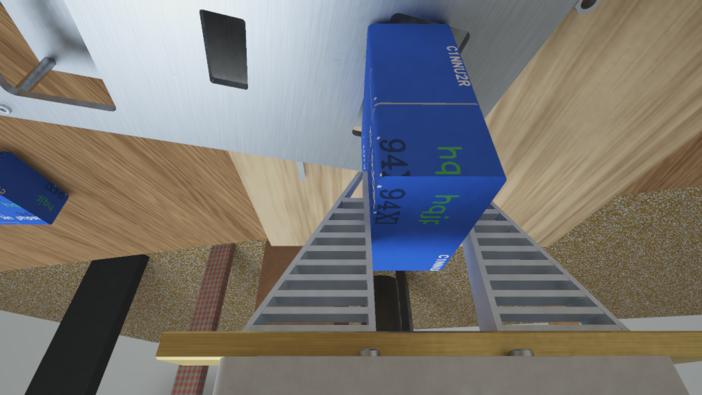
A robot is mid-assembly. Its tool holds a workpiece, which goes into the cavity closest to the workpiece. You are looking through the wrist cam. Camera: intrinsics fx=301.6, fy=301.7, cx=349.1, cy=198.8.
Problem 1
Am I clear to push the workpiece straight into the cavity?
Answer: Not yet. Turn the workpiece 13.2° clockwise, as seen from its back end. Shift the workpiece 1.9 mm to the right. Then guide it straight in.
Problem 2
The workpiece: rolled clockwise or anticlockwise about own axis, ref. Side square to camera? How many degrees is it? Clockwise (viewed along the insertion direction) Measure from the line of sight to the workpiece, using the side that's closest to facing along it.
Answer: Clockwise, 15.0°
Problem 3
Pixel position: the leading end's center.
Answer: (397, 94)
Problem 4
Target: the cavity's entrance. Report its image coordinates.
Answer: (402, 92)
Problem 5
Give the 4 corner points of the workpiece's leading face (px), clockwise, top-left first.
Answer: (367, 23), (451, 24), (418, 142), (360, 142)
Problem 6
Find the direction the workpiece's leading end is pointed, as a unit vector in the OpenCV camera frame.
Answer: [0.00, -0.83, 0.56]
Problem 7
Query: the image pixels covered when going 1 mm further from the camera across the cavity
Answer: 1.9
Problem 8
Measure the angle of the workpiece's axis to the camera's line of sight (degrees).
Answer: 37.7°
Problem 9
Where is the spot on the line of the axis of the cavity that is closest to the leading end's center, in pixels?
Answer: (402, 93)
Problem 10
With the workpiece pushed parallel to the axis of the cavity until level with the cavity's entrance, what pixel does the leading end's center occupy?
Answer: (397, 92)
